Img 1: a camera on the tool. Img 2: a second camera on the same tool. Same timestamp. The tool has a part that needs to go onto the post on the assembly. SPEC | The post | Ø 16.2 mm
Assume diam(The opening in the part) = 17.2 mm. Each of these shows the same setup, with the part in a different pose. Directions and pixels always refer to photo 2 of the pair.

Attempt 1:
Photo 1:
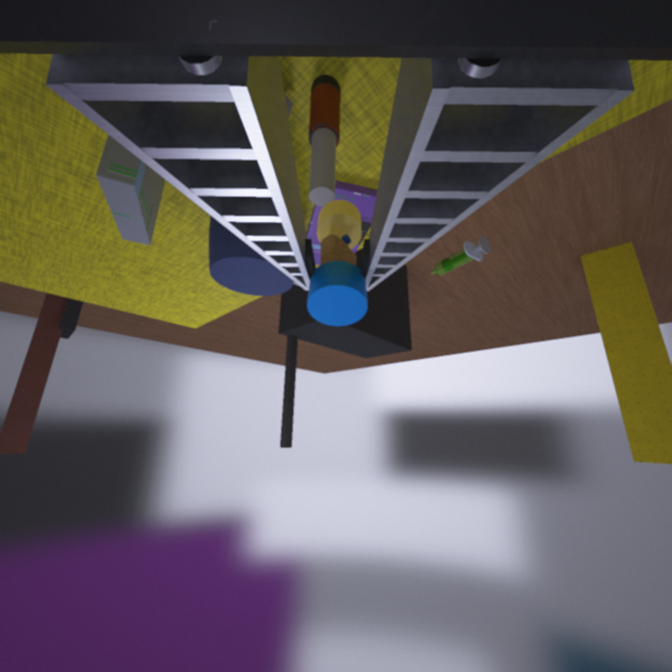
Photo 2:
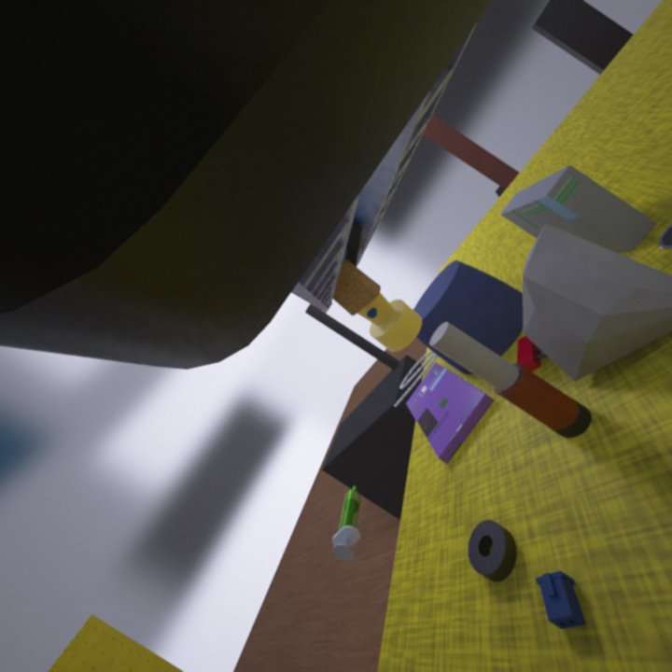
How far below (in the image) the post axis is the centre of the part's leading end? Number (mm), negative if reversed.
10.2
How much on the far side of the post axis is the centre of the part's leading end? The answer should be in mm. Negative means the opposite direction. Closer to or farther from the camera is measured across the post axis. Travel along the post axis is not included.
-4.6
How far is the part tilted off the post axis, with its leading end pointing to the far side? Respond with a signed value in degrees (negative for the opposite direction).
18
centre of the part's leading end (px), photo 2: [403, 332]
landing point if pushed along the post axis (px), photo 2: [430, 349]
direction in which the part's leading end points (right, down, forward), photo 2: [0.75, 0.56, 0.34]

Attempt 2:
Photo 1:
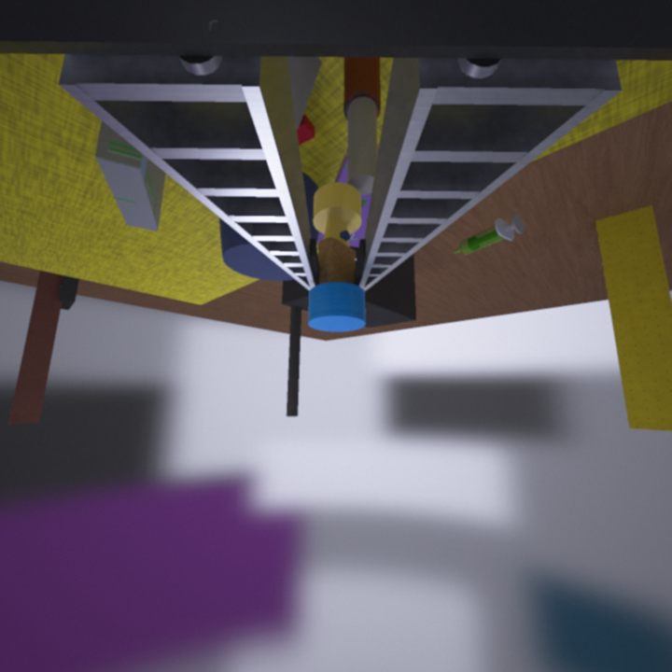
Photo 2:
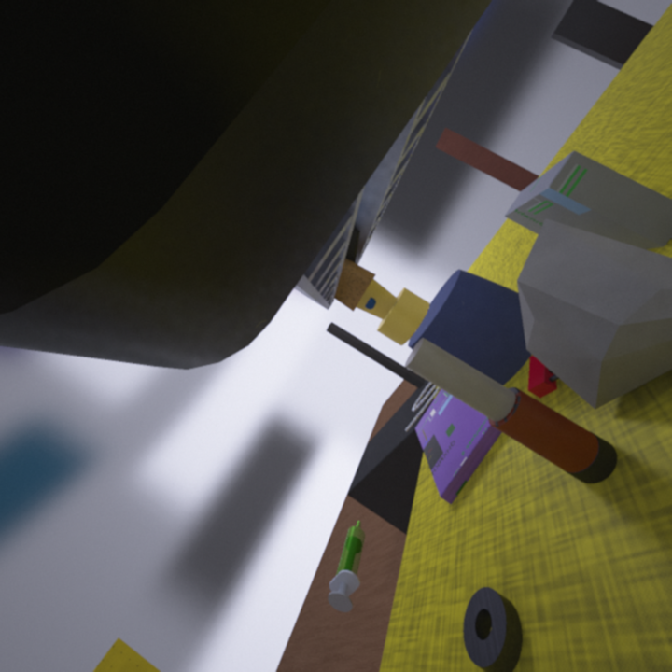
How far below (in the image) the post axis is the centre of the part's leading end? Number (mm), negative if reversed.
-11.7
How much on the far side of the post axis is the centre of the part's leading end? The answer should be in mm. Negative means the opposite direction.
7.2
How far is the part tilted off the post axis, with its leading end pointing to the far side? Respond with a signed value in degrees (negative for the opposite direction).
3
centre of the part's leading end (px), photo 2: [414, 324]
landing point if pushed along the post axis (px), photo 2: [425, 330]
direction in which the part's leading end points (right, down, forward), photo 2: [0.85, 0.53, -0.04]

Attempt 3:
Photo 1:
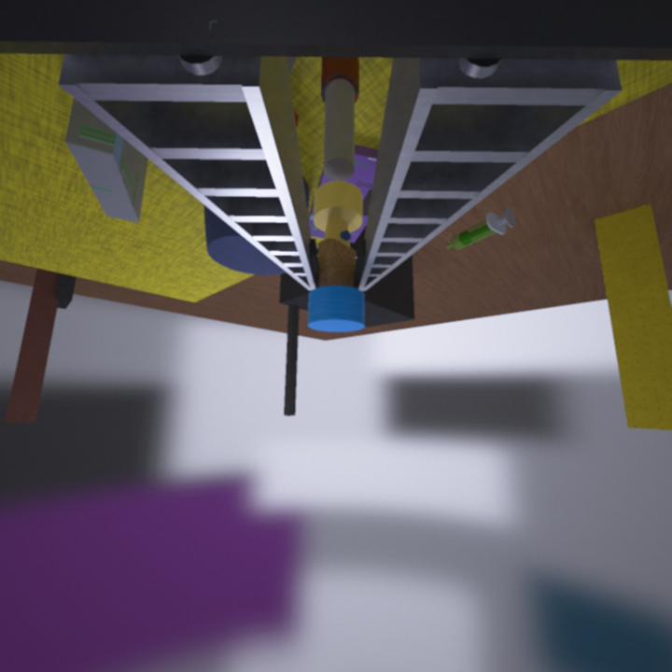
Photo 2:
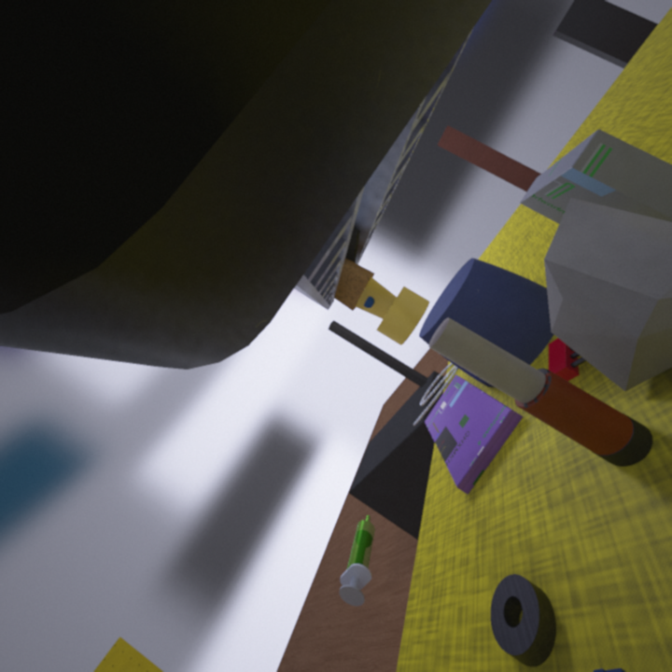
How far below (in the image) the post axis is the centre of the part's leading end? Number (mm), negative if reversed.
2.0
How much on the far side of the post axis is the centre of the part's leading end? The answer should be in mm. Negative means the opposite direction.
6.4
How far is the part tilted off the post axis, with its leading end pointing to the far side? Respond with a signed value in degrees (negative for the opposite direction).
0
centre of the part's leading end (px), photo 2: [414, 323]
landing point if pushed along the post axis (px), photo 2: [434, 334]
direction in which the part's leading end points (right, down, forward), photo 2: [0.84, 0.53, -0.10]

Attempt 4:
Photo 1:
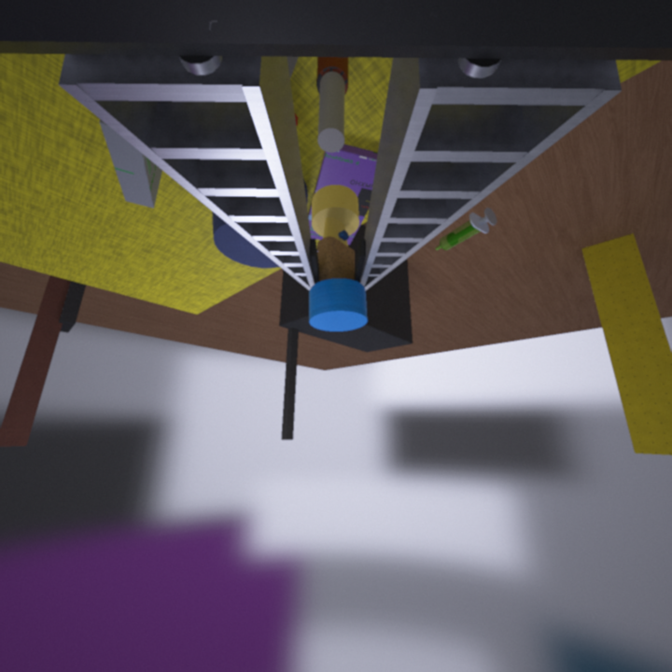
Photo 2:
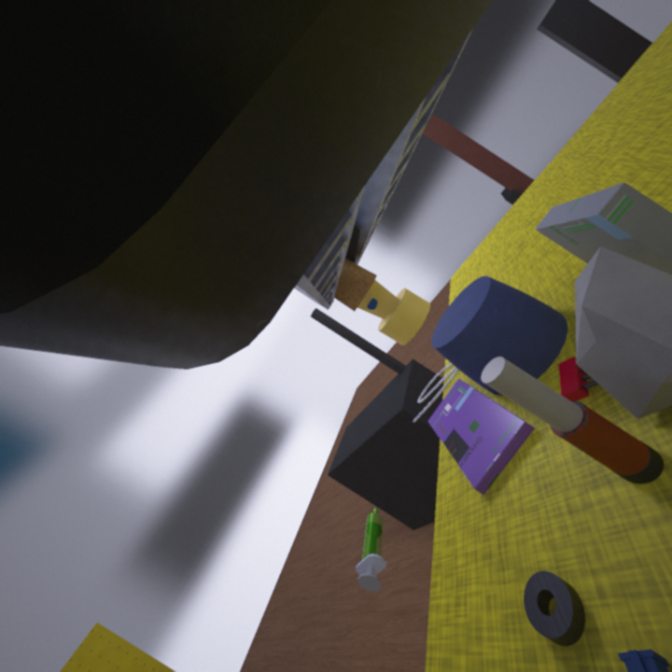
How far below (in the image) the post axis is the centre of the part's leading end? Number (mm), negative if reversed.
1.8
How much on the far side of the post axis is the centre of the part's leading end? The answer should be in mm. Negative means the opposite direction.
-3.8
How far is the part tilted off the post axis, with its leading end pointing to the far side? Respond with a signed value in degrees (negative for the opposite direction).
2
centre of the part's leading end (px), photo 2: [415, 323]
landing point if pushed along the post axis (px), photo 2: [493, 374]
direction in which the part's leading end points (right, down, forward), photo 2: [0.86, 0.51, 0.04]
